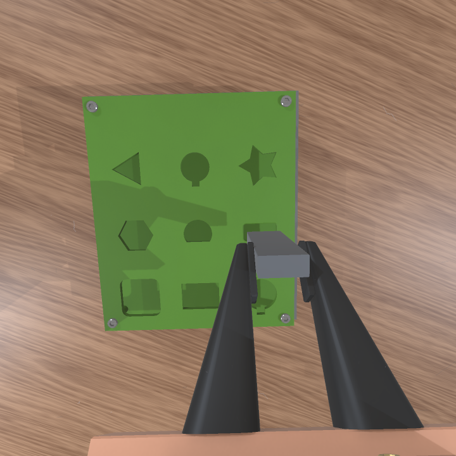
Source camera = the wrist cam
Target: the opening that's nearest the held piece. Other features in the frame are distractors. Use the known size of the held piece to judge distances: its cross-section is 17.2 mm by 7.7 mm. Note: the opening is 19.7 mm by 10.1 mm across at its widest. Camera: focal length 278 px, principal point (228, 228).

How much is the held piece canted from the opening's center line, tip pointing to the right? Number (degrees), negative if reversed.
0

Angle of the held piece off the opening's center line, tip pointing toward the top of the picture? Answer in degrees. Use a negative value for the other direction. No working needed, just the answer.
0
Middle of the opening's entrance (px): (260, 232)
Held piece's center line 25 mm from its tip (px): (271, 249)
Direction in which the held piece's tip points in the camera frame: [0.00, -0.15, 0.99]
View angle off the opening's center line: 12°

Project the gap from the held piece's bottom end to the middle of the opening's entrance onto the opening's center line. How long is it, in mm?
Hard to tell when looking along the axis: roughly 18 to 36 mm. A look from the side would help.
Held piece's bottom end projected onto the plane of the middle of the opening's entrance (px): (258, 231)
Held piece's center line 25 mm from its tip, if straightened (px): (271, 249)
